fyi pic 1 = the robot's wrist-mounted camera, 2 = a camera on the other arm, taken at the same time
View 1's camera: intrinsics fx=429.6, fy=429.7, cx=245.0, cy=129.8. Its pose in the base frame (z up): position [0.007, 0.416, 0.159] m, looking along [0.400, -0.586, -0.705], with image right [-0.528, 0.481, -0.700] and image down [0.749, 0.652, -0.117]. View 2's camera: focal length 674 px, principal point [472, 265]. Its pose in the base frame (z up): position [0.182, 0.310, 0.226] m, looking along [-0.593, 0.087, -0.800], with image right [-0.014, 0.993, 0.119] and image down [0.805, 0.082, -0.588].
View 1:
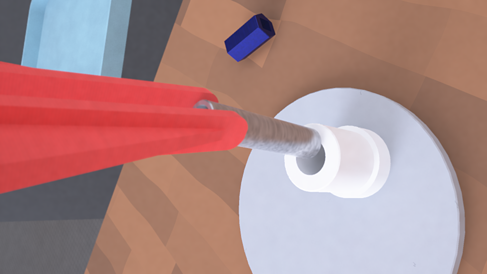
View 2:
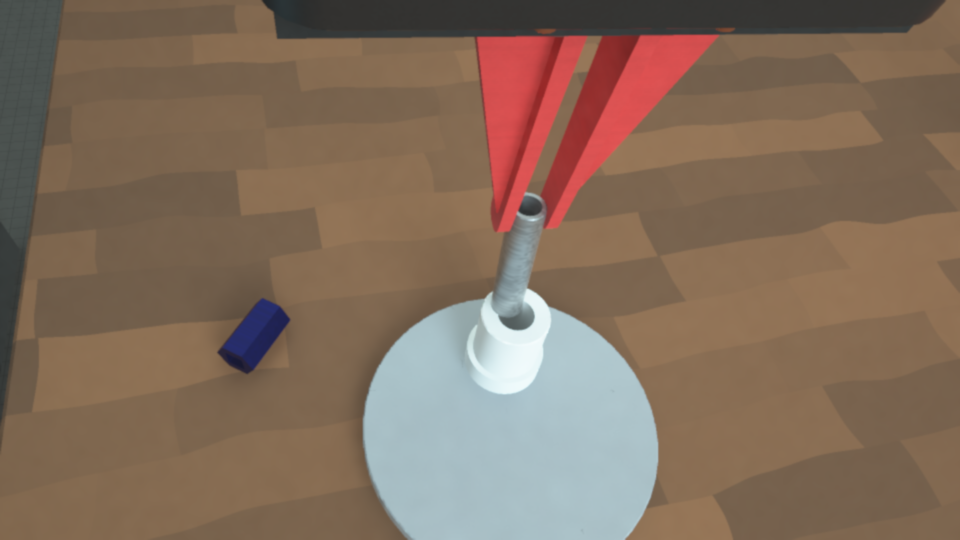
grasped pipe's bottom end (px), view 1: [308, 143]
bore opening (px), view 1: [310, 157]
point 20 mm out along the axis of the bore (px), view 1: [272, 152]
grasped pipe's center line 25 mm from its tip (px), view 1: [259, 132]
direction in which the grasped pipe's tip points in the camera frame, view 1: [0.70, 0.16, 0.70]
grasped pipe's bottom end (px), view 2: [506, 304]
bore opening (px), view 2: [516, 314]
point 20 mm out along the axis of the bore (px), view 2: [527, 280]
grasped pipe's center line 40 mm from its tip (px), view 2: [524, 225]
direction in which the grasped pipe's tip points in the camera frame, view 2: [-0.09, 0.61, 0.79]
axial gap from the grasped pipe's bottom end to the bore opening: 1 mm
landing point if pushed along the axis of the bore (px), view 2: [505, 305]
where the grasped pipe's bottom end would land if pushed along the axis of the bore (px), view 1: [310, 143]

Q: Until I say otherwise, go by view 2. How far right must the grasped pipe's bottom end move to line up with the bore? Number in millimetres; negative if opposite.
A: 4

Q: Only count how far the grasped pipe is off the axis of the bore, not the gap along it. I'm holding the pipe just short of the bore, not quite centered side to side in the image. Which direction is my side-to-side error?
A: Leftward.

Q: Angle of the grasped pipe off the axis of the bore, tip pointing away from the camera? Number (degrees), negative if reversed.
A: -1

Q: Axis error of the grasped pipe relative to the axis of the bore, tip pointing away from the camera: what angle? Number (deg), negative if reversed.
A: -1

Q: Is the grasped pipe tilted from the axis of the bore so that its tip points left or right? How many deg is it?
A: right, 2°

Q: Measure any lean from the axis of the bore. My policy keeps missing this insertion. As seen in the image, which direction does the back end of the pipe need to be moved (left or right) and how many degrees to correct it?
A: Right, 2 degrees

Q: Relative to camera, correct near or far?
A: Near
